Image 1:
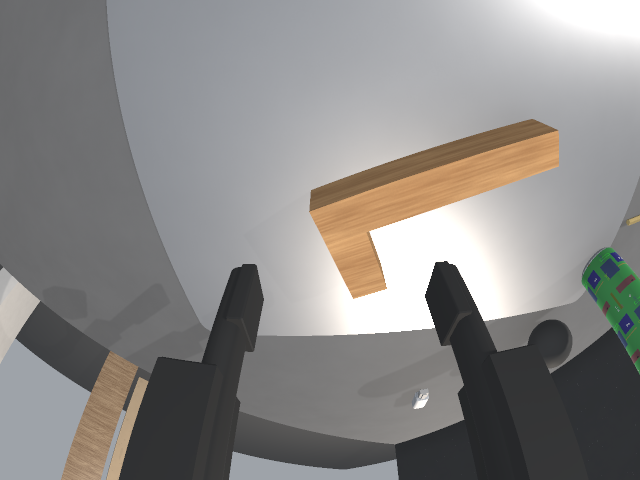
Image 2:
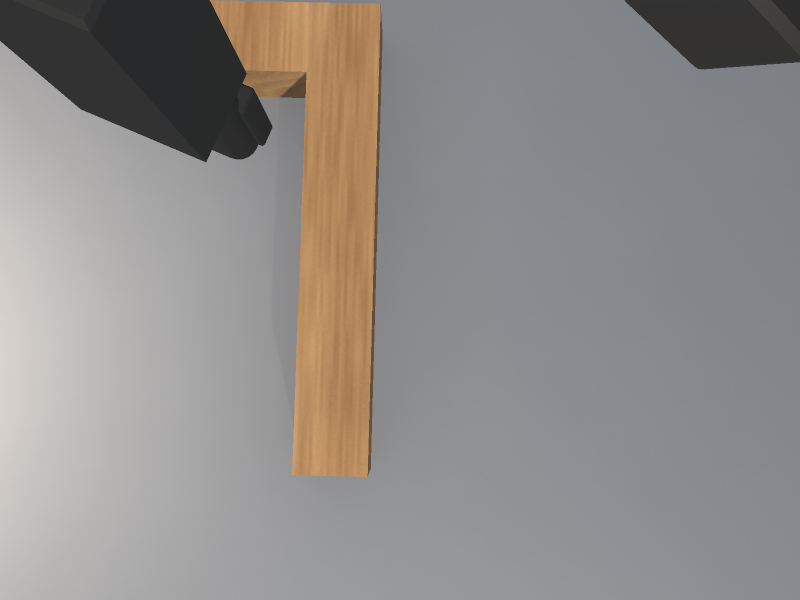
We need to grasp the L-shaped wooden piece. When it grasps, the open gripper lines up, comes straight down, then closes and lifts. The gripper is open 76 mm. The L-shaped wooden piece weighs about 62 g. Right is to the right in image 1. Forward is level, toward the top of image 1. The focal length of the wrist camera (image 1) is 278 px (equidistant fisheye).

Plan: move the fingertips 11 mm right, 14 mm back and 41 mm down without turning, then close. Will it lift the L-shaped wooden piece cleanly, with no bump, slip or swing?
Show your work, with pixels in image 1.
Open fingertips: (294, 252) and (421, 250)
Their height above the table: 15 mm
Way in: clear.
The fingers overlap it by 10 mm from their tips.
Width at the pads: 32 mm
Once gripped, the pads press on it head-on.
Weight: about 62 g
Center of mass: (422, 194), 51 mm horizontally from the middle of where it's gripped
The pads can hold that.
Answer: Yes.

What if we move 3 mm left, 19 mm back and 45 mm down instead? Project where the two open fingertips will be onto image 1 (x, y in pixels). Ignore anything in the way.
(273, 253) and (396, 252)

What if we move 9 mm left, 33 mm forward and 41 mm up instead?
(188, 297) and (470, 293)

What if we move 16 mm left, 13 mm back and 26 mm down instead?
(243, 265) and (382, 264)
